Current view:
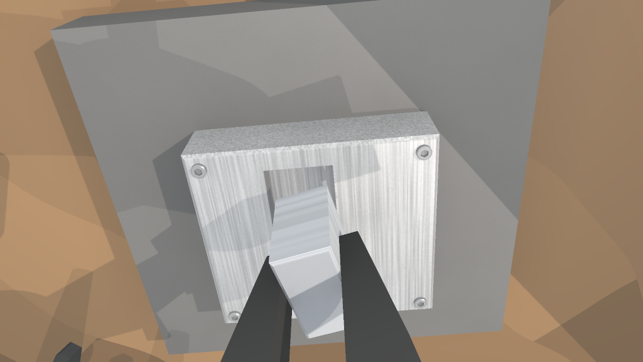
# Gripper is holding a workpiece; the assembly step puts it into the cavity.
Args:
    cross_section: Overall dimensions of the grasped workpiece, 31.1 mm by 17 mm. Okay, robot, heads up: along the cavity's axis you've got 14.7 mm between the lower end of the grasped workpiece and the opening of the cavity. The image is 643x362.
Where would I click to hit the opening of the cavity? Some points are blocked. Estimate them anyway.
(303, 214)
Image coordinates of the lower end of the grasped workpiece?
(316, 228)
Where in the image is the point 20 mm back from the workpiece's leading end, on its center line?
(317, 268)
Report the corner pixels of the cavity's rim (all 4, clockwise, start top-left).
(263, 170), (332, 165), (340, 252), (278, 257)
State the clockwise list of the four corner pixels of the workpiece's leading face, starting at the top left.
(279, 199), (324, 186), (350, 254), (309, 265)
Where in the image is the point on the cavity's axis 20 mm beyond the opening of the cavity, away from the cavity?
(302, 247)
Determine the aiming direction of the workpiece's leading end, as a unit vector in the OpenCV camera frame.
[-0.03, -0.52, 0.85]
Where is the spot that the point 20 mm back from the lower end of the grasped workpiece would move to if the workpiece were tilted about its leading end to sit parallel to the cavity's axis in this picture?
(316, 267)
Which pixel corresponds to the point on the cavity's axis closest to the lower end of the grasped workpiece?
(302, 238)
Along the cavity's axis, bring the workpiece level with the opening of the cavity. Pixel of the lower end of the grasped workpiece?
(316, 204)
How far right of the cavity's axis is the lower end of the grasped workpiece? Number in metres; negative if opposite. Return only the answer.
0.0046
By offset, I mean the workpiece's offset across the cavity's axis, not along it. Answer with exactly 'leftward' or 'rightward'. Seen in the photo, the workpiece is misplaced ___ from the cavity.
rightward
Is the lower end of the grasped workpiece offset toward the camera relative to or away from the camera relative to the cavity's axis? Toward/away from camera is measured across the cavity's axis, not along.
toward
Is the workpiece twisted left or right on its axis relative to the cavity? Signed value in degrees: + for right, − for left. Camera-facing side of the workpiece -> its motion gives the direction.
-13
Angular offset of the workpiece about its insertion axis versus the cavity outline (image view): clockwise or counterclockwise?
counterclockwise
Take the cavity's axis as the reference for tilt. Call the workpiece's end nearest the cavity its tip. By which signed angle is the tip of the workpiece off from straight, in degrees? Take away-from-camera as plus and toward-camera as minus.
-2°
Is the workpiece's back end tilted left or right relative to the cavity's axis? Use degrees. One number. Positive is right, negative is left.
1
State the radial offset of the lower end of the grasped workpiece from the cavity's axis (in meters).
0.0063
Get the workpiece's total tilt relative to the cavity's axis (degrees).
2
